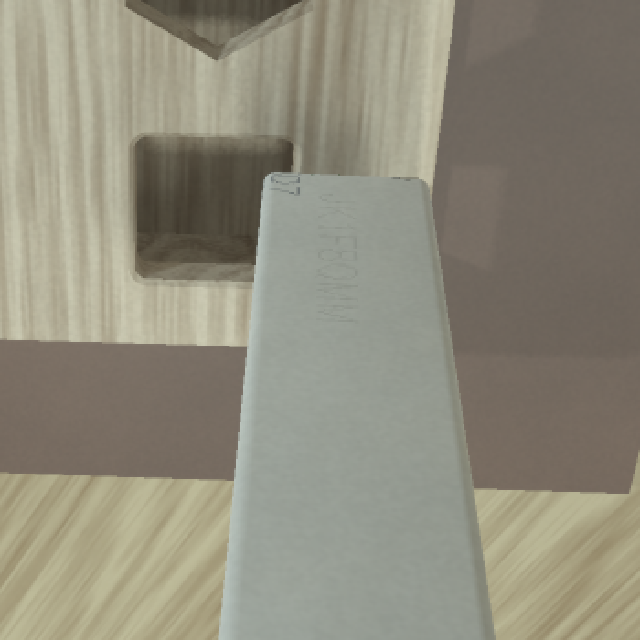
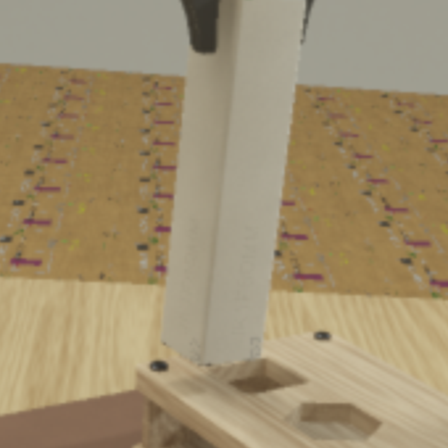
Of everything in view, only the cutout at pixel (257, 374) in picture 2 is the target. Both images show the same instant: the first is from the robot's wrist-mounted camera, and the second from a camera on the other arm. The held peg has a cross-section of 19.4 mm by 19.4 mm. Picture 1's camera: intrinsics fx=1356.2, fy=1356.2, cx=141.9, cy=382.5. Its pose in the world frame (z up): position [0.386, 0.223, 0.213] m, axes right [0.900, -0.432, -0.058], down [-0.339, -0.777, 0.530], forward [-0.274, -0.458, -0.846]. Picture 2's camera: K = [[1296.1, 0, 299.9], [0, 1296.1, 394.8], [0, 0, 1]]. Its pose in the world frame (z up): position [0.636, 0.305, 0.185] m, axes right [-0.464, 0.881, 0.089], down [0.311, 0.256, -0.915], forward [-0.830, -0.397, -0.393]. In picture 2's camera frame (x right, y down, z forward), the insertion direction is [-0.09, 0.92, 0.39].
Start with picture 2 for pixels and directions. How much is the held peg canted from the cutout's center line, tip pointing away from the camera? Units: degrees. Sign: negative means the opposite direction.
-2
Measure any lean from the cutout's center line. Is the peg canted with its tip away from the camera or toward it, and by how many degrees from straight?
Tip toward the camera, 2°
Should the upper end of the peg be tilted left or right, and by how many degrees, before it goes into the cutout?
Left, 2 degrees
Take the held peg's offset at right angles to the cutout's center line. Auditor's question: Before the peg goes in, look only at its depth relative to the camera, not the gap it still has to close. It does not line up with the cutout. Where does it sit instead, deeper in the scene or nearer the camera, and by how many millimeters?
Nearer the camera, 9.2 mm
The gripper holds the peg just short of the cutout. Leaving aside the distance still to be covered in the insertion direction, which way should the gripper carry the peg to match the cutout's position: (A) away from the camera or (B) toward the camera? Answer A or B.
A
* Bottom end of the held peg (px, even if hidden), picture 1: [340, 247]
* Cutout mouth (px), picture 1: [212, 213]
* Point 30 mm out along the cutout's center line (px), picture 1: [209, 329]
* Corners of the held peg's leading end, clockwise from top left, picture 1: [268, 174], [425, 181], [408, 317], [261, 308]
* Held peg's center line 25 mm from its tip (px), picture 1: [342, 353]
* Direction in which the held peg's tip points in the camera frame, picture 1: [0.12, -0.54, 0.84]
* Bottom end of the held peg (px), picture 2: [210, 351]
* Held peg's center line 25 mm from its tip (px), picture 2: [220, 256]
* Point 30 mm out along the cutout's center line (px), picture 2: [266, 266]
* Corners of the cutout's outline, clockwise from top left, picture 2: [204, 366], [266, 355], [310, 381], [247, 394]
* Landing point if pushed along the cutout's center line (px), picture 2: [208, 384]
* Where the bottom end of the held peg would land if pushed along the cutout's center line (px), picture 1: [335, 215]
